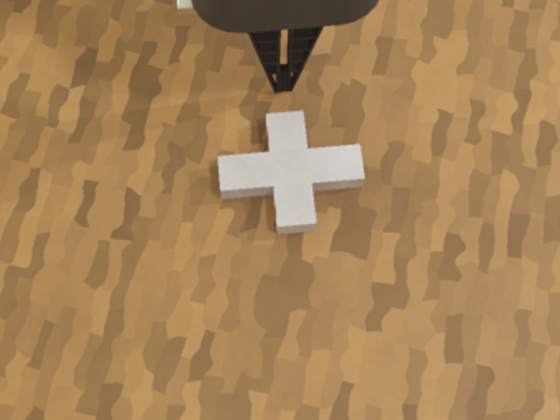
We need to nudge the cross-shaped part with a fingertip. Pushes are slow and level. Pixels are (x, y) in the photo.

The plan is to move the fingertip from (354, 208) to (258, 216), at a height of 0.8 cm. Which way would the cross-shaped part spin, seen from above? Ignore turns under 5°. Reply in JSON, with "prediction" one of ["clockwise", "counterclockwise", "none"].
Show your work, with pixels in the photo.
In the photo, it goes mostly left.
The center of mass is at (290, 171).
The push's line passes below the center of mass.
Pushing left, below the center of mass, turns it clockwise.
Answer: {"prediction": "clockwise"}
